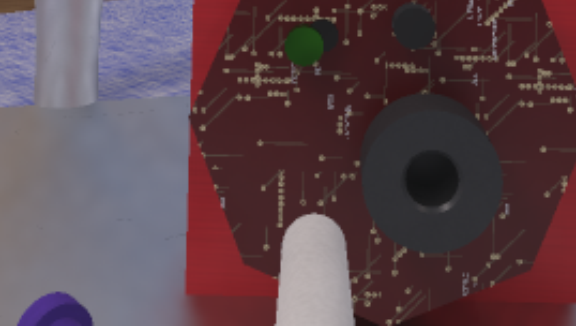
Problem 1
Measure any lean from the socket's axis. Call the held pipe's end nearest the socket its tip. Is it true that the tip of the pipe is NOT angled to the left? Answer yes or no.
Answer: no
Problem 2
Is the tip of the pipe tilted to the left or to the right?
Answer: The tip is tilted to the left.
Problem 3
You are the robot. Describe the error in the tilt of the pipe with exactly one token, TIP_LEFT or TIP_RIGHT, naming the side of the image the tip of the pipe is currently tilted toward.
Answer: TIP_LEFT
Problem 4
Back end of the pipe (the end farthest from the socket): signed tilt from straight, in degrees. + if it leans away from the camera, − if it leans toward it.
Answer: -5°
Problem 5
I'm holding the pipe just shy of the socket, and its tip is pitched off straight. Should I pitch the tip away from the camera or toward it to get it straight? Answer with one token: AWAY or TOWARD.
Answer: TOWARD
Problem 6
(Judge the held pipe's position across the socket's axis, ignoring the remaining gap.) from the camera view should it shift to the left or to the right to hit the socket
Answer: to the right
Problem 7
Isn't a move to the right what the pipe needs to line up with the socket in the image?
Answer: Yes
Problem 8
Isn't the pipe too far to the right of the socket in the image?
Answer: No
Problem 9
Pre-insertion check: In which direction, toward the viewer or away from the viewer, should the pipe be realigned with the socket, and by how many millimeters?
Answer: Away from the viewer, 10 mm
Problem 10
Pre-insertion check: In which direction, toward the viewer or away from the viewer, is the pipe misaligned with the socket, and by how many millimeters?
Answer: Toward the viewer, 10 mm
